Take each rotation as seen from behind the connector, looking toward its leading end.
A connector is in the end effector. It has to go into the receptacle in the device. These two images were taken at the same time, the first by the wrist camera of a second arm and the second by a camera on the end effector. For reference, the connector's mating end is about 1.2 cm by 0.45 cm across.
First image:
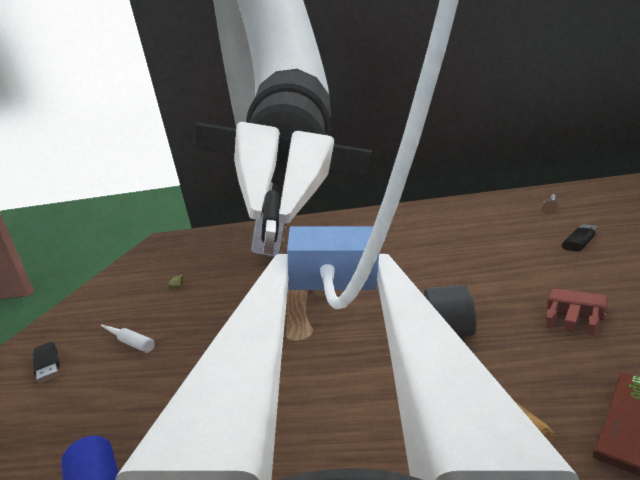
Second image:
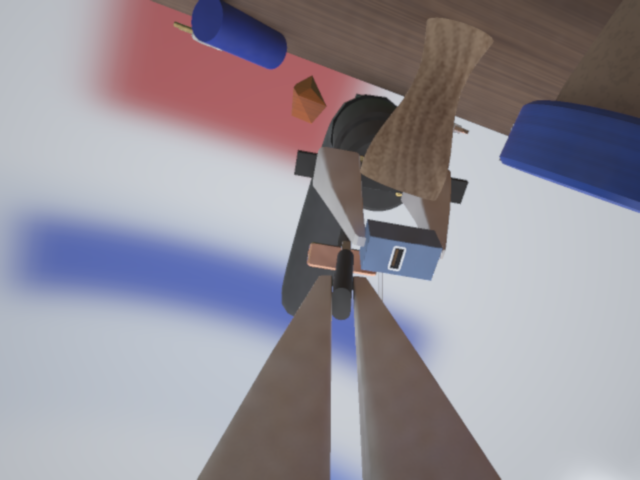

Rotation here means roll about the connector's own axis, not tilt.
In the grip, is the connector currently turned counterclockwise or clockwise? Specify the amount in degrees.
0 deg
